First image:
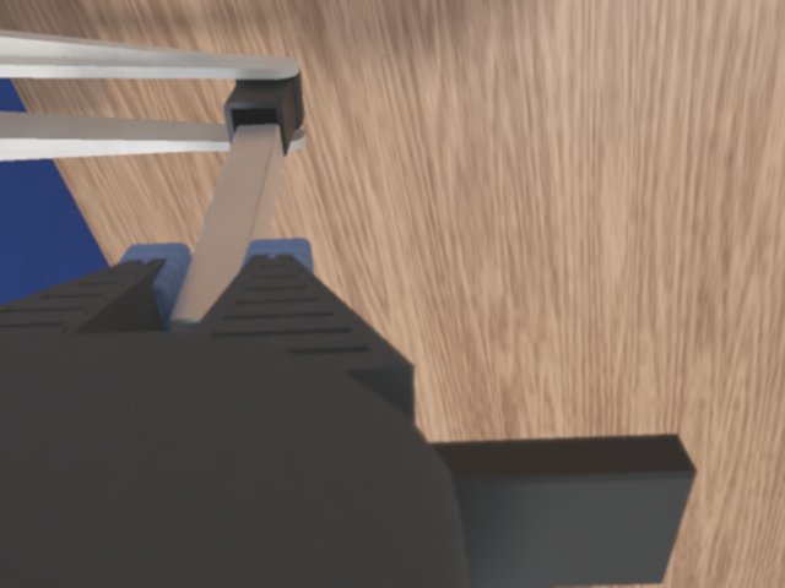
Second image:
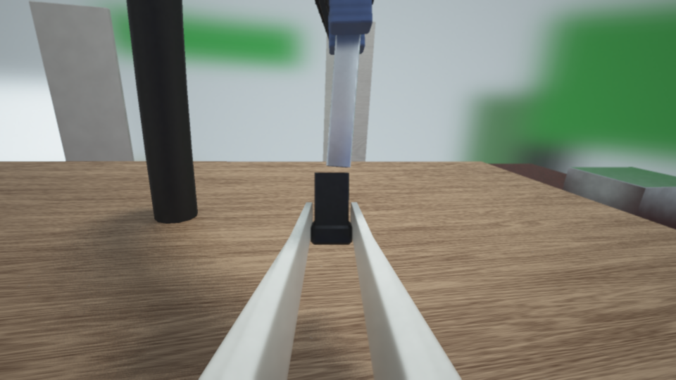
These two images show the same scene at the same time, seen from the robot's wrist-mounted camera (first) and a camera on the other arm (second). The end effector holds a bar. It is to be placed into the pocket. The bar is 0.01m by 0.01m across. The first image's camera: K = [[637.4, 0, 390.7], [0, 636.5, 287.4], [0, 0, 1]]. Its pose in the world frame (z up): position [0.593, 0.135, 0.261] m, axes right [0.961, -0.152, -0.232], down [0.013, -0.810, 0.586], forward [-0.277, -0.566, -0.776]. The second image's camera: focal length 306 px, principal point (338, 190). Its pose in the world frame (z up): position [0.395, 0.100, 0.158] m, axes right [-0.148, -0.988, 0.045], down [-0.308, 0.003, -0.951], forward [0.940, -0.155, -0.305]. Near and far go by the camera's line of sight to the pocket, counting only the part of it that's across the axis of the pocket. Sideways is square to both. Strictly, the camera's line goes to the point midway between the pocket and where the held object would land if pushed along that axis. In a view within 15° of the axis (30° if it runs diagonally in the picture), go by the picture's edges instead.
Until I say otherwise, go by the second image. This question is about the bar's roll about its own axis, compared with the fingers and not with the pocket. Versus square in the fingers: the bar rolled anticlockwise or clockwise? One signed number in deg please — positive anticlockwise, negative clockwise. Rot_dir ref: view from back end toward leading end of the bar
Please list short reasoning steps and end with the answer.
Across its leading end, its midline runs from (326, 165) to (349, 167)
Square in the fingers, that would run from (326, 165) to (349, 167)
So it's rolled about 0°
Final answer: 0

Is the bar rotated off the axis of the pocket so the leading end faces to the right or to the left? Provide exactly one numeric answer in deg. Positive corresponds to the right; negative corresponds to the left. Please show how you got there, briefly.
Leading end at (338, 166)
50 mm back along its center line: (347, 46)
If it were straight, that would be at (338, 44)
The difference has a component of 8.2 px to the right
At about 2.42 px/mm, that's 8.2 / 2.42 = 3.4 mm
Its back end leans asin(3.4 / 50) = 4° that way, so its leading end points to the left
Final answer: -4

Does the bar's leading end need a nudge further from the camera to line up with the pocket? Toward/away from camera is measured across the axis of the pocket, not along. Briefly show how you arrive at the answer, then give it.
The second image: leading end at (338, 166), pocket at (331, 172)
The first image: leading end at (260, 144), pocket at (256, 130)
Let g be the gap along the axis, d the offset away from the second image's camera, and s the offset to the right in the second image
s ≈ 2.6 mm
In the second image it looks 2.5 mm out along the axis: 1.0 g + 0.01 d = 2.5
In the first image it looks 2.3 mm across the axis (right is positive): 0.87 d + 0.49 s = 2.3
Solving: g = 2.5 mm, d = 1.2 mm
Final answer: No

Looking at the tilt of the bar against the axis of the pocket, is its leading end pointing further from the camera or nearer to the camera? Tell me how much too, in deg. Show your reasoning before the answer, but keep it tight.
If it were straight, the bar would be seen about 91° from end-on
It's seen about 92° from end-on
Its back end leans 92 - 91 = 1° further from the camera, so its leading end points nearer to the camera
Final answer: 1° nearer
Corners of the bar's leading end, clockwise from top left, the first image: (236, 126), (278, 123), (284, 161), (244, 163)
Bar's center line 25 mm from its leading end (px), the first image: (246, 197)
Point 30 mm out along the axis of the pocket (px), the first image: (232, 184)
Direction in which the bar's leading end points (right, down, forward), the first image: [-0.04, -0.63, 0.78]
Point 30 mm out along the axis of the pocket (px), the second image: (332, 99)
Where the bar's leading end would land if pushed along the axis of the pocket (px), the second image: (338, 172)
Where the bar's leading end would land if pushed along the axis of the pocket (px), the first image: (262, 140)
